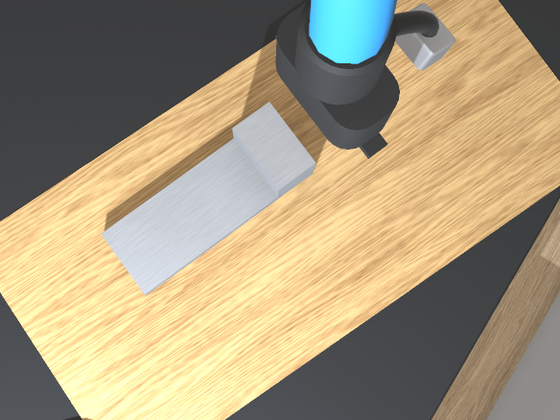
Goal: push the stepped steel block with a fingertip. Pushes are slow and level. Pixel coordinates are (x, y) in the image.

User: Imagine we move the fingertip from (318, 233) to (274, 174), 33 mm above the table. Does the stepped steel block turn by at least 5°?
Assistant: Yes

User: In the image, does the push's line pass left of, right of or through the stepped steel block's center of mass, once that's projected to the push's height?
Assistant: Right of it

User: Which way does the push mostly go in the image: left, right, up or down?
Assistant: up
